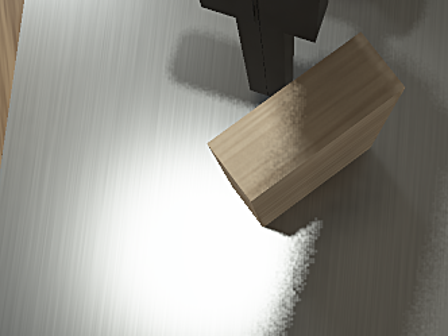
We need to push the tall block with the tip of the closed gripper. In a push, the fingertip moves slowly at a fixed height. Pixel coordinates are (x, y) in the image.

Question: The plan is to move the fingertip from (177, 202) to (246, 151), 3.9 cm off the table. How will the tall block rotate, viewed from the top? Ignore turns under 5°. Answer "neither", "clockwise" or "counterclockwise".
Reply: clockwise
